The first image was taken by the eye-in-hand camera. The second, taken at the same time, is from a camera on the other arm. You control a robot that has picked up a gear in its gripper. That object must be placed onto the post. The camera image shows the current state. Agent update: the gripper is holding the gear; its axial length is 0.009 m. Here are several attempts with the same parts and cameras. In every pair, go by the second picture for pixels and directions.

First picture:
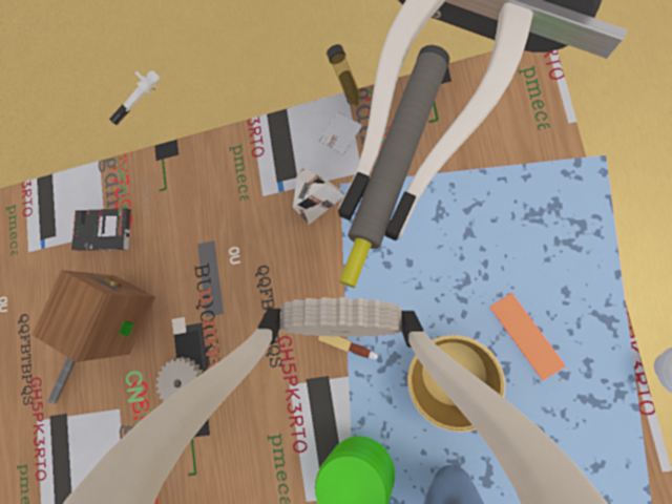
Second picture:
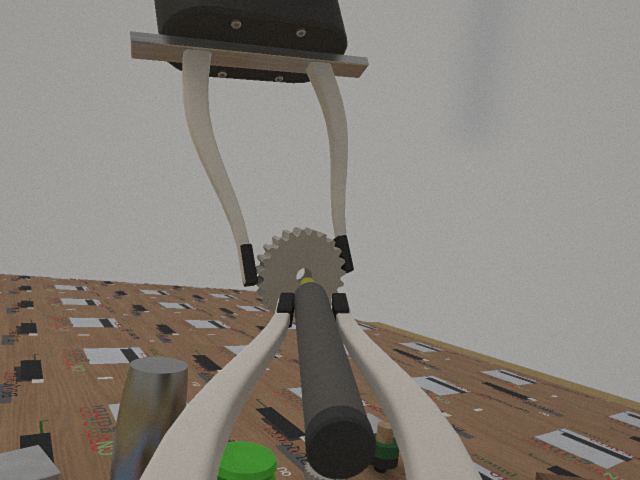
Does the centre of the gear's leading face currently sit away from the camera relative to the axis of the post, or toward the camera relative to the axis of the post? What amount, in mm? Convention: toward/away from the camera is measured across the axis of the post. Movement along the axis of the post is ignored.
Toward, 1.4 mm
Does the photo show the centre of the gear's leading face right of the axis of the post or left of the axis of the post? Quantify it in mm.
Left, 0.7 mm
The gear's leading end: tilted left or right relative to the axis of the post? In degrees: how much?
Right, 20°
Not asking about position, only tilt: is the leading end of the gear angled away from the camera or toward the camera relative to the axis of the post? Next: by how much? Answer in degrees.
Away, 4°
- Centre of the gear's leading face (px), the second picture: (304, 276)
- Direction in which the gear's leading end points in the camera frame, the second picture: [0.42, 0.18, -0.89]
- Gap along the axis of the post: 9.2 mm

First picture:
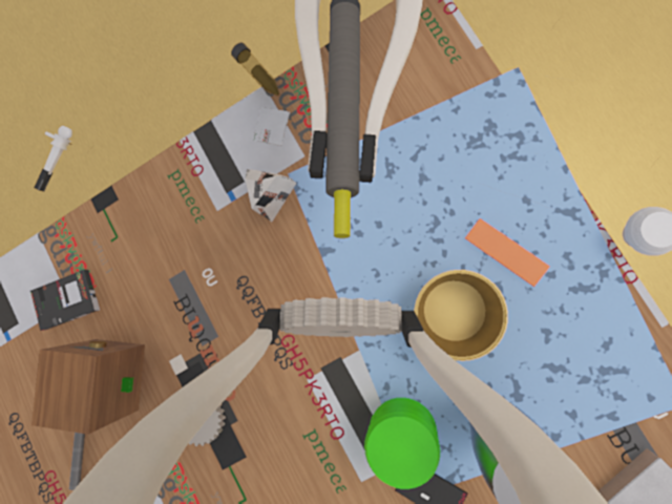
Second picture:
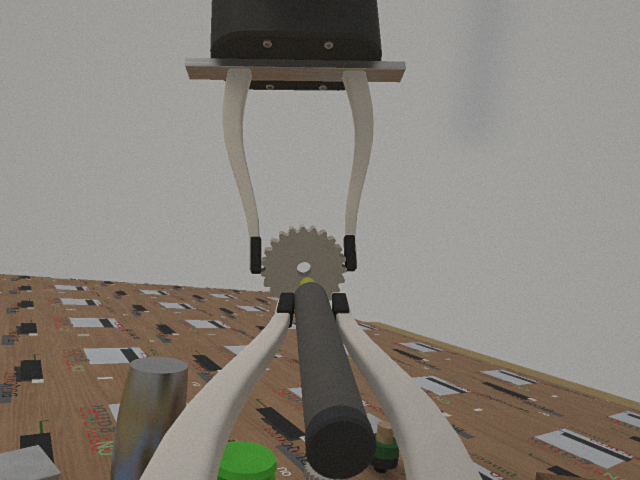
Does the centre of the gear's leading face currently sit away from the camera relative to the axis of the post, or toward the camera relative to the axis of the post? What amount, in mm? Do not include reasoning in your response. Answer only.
Away, 0.5 mm
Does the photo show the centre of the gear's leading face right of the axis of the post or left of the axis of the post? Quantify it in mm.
Left, 0.1 mm
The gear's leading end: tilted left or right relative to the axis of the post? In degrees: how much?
0°
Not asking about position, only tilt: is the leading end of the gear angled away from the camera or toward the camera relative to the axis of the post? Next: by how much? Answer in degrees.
0°
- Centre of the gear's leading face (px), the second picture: (304, 269)
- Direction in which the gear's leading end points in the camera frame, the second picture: [0.09, 0.19, -0.98]
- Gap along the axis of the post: 27.6 mm
